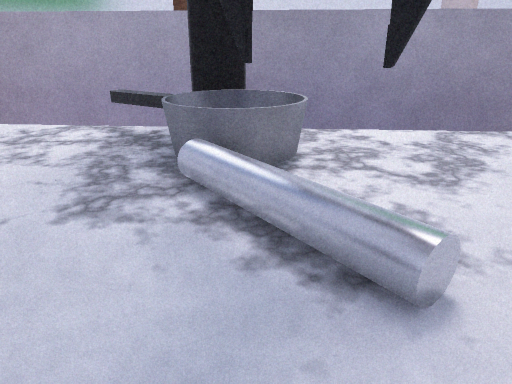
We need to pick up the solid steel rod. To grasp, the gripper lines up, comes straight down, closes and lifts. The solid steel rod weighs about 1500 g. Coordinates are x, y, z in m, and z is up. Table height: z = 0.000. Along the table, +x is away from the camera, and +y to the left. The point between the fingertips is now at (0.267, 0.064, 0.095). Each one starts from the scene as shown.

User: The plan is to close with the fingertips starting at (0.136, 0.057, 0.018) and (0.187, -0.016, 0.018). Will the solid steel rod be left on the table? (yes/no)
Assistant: yes

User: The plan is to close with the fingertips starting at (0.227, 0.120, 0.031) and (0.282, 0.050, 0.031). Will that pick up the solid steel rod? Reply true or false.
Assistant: false

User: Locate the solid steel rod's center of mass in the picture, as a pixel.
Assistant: (276, 196)

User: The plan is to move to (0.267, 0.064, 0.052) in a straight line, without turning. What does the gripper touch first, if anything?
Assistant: Nothing
